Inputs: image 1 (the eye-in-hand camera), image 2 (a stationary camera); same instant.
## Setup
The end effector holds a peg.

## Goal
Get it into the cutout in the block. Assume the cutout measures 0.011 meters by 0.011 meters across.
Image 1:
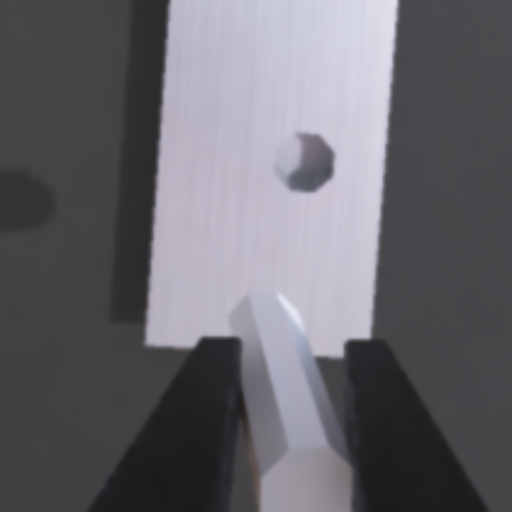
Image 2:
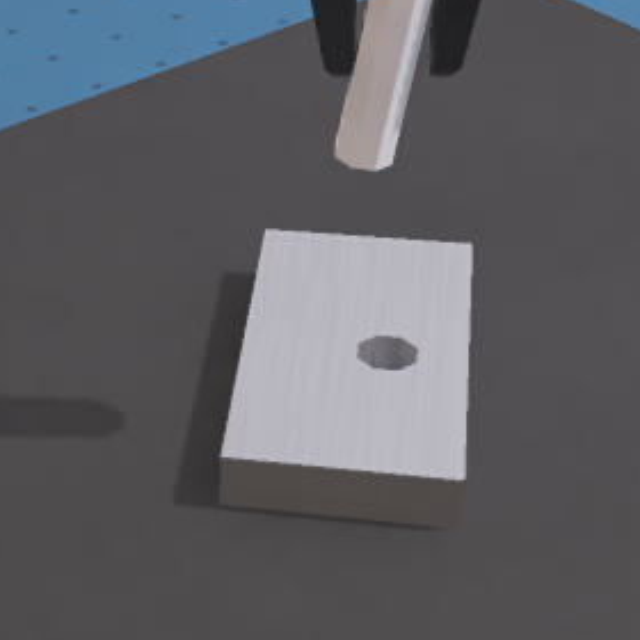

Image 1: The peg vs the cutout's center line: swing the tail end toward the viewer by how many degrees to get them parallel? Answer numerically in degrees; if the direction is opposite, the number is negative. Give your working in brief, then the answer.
If it were straight, the peg would be seen about 25° from end-on
It's seen about 27° from end-on
Its tail end leans 27 - 25 = 2° away from the viewer, so its tip points toward the viewer
=> 2
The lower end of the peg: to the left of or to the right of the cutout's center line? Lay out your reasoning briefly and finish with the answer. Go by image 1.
Tip at [262, 327], cutout at [304, 162]
Gap along the axis ≈ 47.1 mm
Pushed straight in, it lands at [263, 211]
Its miss has a component of 44.0 px to the left
Scale that way ≈ 5.41 px/mm
Offset = 44.0 / 5.41 = 8.1 mm
=> Left
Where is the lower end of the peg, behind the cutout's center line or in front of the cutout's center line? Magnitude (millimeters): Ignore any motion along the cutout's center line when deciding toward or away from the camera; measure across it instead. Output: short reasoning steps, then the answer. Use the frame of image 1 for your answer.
Image 1: tip at [262, 327], cutout at [304, 162]
Image 2: tip at [363, 154], cutout at [387, 352]
Let g be the gap along the axis, d the offset away from image 1's camera, and s the offset to the right in image 1
s ≈ -8.1 mm
In image 1 it looks 20.7 mm out along the axis: 0.28 g + 0.96 d + 0.08 s = 20.7
In image 2 it looks 33.2 mm out along the axis: 0.82 g - 0.57 d + 0.08 s = 33.2
Solving: g = 47.2 mm, d = 8.5 mm
=> 8.5 mm behind
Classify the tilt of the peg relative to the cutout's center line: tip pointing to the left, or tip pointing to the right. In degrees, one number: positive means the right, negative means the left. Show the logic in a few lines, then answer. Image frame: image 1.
Tip at [262, 327]
30 mm back along its center line: [299, 460]
If it were straight, that would be at [261, 458]
The difference has a component of 37.5 px to the right
At about 9.58 px/mm, that's 37.5 / 9.58 = 3.9 mm
Its tail end leans asin(3.9 / 30) = 7° that way, so its tip points to the left
=> -7
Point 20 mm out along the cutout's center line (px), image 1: [309, 197]
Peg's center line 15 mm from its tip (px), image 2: [381, 76]
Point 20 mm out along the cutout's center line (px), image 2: [395, 262]
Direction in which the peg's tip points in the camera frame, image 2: [-0.07, 0.79, 0.61]
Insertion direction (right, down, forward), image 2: [0.06, 0.81, 0.58]
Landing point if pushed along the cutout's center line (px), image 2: [346, 379]
